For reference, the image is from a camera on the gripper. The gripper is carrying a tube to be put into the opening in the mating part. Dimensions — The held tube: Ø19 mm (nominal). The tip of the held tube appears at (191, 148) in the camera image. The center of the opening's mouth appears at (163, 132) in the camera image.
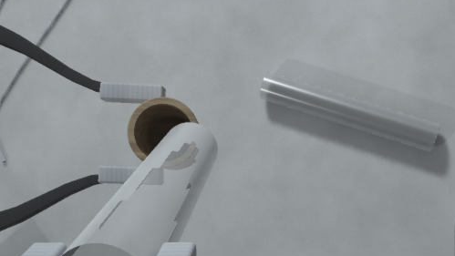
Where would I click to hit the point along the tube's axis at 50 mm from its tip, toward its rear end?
(166, 186)
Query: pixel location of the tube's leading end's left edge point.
(166, 147)
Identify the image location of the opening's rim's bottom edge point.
(163, 161)
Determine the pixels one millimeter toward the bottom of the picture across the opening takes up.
2.7
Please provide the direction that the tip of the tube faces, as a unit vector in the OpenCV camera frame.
[-0.04, -0.32, 0.95]
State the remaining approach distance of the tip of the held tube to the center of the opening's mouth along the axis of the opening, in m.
Can't tell exactly when looking along the axis: probably 0.0000 to 0.0280 m. A side view would help.
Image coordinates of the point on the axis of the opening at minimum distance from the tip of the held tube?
(159, 129)
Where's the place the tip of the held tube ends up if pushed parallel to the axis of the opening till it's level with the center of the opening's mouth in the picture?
(193, 150)
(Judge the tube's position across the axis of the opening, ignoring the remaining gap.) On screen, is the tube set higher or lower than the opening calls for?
lower
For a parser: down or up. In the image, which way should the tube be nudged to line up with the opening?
up
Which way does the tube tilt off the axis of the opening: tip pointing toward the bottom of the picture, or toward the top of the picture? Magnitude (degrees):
Up, 15°
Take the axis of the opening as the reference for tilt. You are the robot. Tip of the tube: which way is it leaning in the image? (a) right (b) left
a
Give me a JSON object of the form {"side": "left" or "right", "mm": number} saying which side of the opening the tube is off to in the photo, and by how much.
{"side": "right", "mm": 11.0}
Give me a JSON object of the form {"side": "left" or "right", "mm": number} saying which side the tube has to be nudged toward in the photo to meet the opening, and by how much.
{"side": "left", "mm": 11.0}
